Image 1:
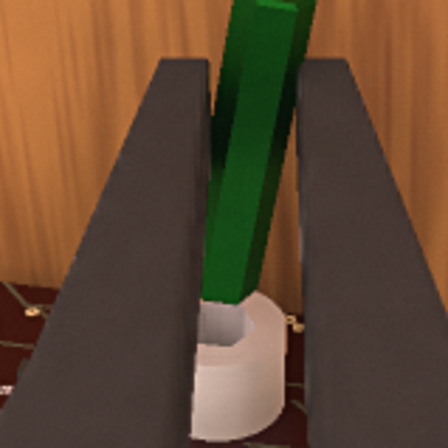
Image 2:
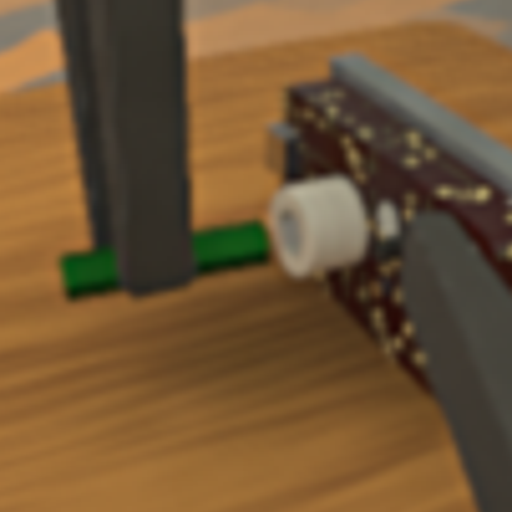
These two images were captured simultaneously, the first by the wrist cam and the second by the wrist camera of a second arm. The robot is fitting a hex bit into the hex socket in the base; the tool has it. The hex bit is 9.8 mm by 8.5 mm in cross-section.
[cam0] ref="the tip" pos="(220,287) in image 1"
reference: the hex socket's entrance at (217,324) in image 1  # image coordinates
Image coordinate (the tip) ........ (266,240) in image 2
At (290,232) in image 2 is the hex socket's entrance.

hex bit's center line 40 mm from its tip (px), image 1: (274,5)
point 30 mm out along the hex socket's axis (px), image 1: (212,124)
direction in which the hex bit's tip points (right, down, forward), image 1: [-0.17, 0.90, 0.41]
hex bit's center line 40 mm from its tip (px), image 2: (71,276)
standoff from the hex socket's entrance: 5 mm
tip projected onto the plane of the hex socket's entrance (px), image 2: (289,235)
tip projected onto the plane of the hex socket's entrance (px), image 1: (220,320)
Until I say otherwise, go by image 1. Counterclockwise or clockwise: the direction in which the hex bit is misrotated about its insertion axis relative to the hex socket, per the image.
counterclockwise
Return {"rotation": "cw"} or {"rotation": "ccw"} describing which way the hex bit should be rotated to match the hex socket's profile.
{"rotation": "cw"}
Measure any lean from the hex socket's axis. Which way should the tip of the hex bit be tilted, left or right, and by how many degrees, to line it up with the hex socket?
Right, 10.1 degrees
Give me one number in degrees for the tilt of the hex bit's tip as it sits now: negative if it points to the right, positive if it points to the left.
+10.1°
